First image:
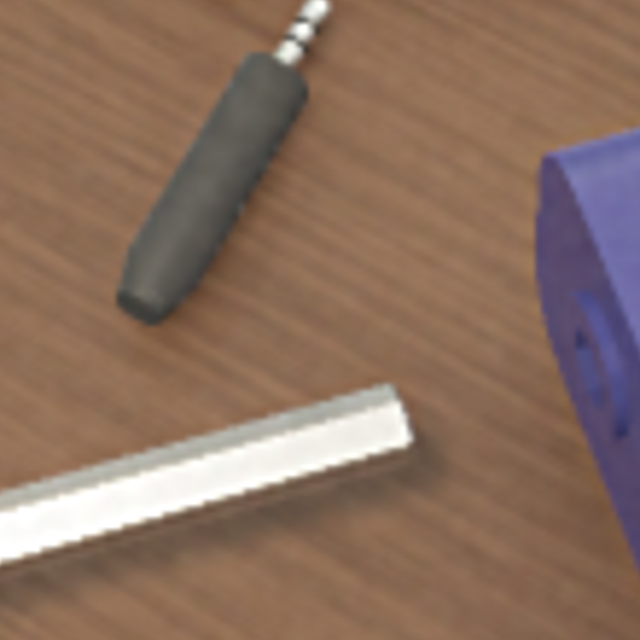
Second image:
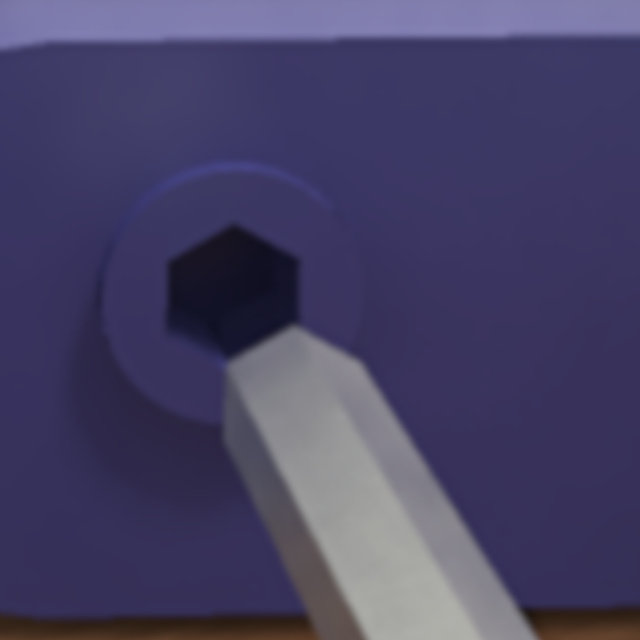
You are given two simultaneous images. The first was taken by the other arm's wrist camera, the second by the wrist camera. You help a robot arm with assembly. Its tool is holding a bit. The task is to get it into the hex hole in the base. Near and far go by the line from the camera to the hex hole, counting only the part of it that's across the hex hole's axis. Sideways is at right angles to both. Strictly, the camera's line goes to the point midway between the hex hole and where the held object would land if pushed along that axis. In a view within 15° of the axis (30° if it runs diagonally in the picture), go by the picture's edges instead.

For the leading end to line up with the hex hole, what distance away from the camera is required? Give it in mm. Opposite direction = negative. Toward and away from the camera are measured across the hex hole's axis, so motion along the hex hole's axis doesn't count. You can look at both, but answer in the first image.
0.0
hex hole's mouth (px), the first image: (588, 368)
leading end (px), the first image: (405, 422)
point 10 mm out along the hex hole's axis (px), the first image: (510, 391)
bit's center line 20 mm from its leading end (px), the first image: (243, 467)
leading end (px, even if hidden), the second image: (290, 398)
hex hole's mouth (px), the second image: (233, 297)
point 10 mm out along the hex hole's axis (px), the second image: (256, 339)
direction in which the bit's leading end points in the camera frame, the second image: [-0.05, -0.20, 0.98]
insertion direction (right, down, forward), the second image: [-0.06, -0.20, 0.98]
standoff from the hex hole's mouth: 23.2 mm
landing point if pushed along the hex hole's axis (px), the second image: (233, 297)
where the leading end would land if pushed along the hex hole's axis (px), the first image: (588, 368)
